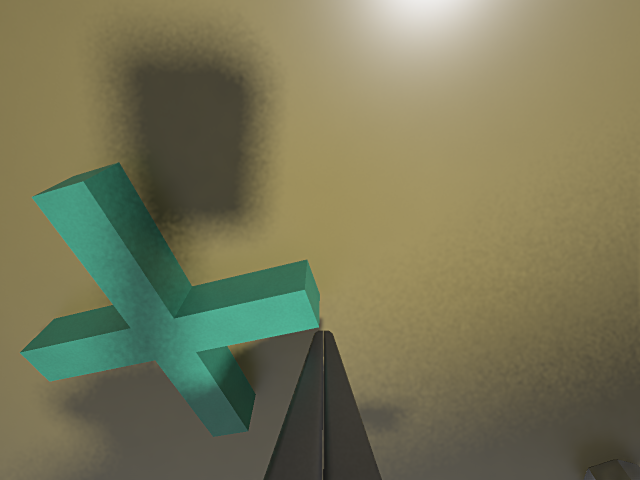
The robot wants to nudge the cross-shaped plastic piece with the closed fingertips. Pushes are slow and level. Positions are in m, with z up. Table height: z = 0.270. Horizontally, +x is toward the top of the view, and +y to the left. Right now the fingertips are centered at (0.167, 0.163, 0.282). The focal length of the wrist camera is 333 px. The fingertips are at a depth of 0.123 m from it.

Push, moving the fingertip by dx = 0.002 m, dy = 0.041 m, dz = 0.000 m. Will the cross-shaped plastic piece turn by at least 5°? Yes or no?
Yes

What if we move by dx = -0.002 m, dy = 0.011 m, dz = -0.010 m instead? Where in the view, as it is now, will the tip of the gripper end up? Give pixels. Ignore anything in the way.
(295, 318)

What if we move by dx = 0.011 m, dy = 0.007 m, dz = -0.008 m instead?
(306, 296)

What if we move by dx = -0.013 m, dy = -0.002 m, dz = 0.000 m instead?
(329, 358)

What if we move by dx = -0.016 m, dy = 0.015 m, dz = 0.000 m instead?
(284, 363)
